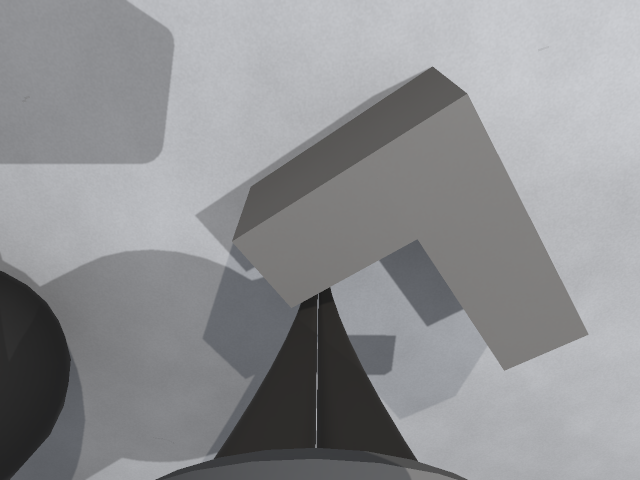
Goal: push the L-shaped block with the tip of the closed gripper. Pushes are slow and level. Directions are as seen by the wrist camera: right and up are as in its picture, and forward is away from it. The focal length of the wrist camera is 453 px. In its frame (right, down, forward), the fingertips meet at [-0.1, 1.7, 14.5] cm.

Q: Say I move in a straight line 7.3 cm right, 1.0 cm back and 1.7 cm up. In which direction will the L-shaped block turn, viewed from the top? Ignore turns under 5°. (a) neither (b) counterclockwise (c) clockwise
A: b

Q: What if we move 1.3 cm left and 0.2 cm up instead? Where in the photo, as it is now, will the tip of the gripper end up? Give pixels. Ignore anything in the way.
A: [278, 286]

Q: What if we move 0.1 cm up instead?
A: [318, 290]

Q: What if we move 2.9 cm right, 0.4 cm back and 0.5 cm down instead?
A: [412, 311]

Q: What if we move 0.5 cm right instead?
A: [334, 292]
